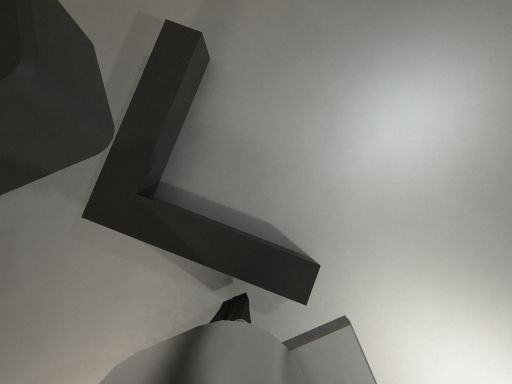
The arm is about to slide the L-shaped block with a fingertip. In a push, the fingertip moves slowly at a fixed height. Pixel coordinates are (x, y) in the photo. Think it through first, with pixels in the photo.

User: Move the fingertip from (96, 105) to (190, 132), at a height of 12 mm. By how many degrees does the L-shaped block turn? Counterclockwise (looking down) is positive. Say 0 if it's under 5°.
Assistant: Center of mass: (184, 183)
Looking along the push, its line passes 33 mm left of the center of mass.
Pushing on the left turns it clockwise.
Answer: -20
